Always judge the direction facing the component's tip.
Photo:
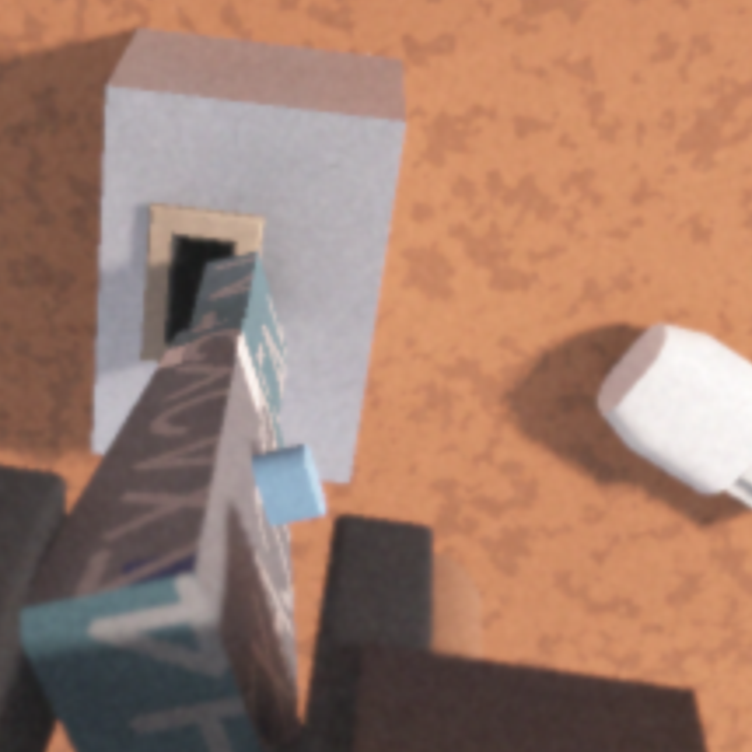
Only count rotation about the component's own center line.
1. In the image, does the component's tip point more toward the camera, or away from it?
Away

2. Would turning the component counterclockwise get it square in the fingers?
Yes
